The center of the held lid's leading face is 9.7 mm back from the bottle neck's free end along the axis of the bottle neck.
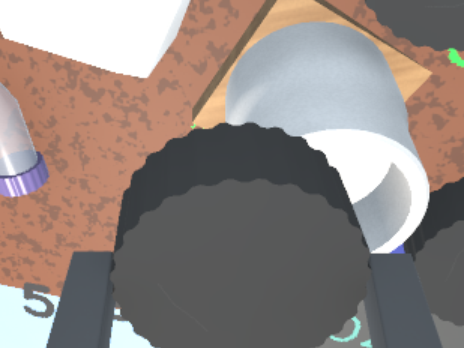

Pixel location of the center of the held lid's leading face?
(233, 222)
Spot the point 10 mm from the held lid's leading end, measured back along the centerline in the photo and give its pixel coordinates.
(236, 253)
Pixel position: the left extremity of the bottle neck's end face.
(239, 220)
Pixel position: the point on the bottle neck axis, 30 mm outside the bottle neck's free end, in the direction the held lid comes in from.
(351, 316)
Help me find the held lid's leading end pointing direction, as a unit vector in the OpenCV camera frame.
[0.01, -0.59, 0.81]
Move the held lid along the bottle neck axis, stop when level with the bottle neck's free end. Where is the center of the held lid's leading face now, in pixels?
(232, 192)
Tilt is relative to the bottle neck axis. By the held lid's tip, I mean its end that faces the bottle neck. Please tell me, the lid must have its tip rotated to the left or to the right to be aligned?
To the right.
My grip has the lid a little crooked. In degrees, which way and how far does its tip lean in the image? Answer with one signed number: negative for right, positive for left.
3.6°
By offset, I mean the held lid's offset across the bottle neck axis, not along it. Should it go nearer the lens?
No
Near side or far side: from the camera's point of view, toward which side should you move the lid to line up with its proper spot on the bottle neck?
Far side
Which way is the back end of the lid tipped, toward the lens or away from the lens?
Toward the lens
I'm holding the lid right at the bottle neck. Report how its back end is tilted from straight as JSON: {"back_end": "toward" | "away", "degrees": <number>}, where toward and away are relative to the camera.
{"back_end": "toward", "degrees": 4.5}
